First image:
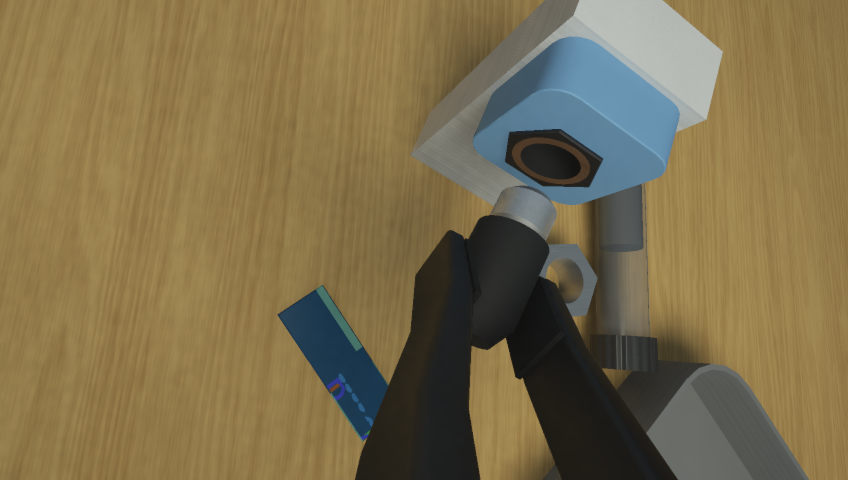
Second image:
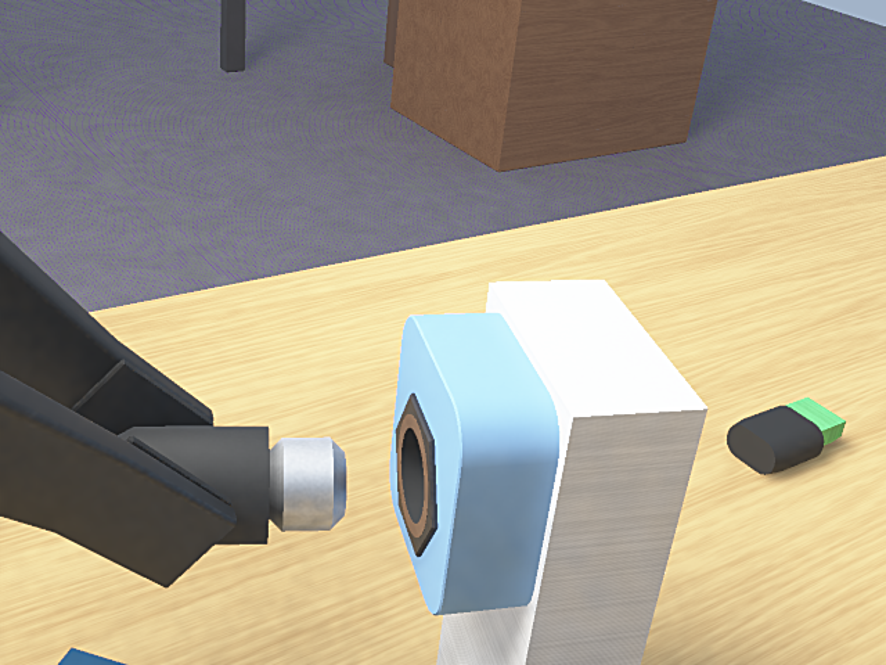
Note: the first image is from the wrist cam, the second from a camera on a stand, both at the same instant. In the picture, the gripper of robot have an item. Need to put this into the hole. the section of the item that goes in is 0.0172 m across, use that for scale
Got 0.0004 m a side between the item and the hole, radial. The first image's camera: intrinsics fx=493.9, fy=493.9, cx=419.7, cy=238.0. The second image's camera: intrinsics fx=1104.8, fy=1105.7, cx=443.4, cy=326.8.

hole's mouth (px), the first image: (550, 162)
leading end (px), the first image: (531, 198)
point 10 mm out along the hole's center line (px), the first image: (539, 190)
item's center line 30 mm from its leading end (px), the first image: (488, 287)
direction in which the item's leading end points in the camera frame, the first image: [0.46, -0.82, 0.34]
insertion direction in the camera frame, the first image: [0.38, -0.87, 0.32]
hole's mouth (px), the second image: (412, 475)
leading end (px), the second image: (343, 483)
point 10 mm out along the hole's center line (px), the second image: (360, 479)
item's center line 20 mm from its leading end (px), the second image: (234, 484)
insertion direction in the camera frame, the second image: [0.96, -0.04, 0.27]
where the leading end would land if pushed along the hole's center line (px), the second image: (410, 478)
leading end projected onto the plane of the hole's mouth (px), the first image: (544, 162)

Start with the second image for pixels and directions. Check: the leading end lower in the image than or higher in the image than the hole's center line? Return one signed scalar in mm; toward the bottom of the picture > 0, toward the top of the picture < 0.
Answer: 1

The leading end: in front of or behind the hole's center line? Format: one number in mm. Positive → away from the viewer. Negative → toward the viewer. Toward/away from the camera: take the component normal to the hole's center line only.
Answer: 2

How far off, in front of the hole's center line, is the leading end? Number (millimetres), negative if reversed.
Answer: -2

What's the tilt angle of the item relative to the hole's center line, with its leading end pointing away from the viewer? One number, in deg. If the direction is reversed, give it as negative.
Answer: -5

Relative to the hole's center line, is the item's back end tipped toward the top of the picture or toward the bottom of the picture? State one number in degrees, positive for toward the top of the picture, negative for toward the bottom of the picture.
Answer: 3

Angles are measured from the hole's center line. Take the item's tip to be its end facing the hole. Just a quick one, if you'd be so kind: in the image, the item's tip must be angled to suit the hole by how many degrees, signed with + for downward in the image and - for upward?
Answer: -3°
